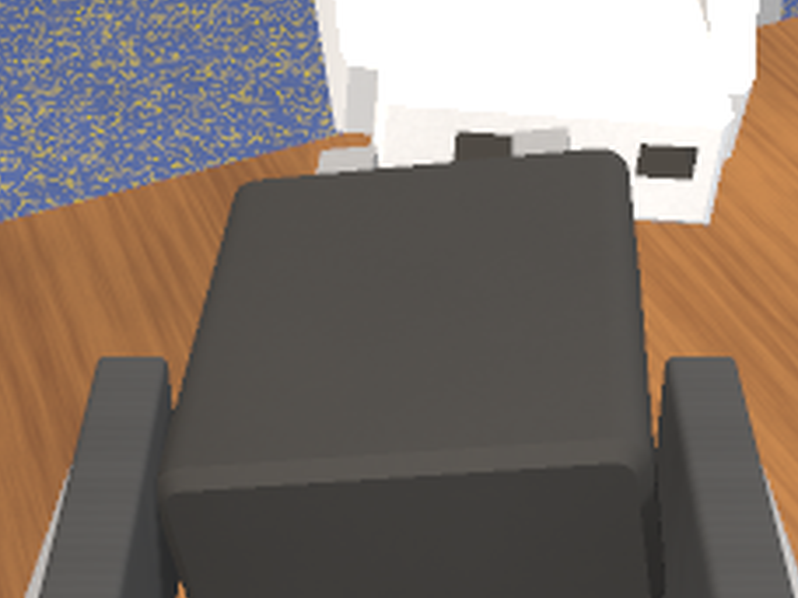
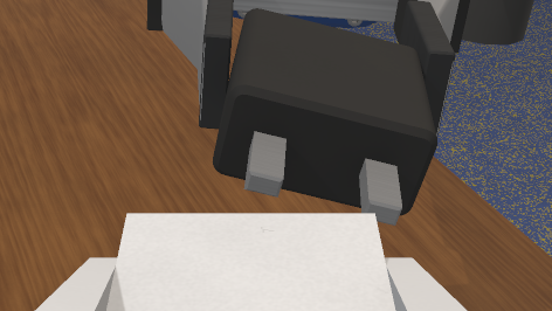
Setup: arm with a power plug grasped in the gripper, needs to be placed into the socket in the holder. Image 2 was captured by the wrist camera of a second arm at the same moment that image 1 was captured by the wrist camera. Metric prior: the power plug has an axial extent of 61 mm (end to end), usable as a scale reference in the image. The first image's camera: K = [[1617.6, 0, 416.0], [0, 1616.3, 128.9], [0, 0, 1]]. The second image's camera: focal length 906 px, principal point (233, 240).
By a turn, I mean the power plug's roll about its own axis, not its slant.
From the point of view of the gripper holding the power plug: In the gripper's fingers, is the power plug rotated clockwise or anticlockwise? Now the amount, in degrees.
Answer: Anticlockwise, 9 degrees
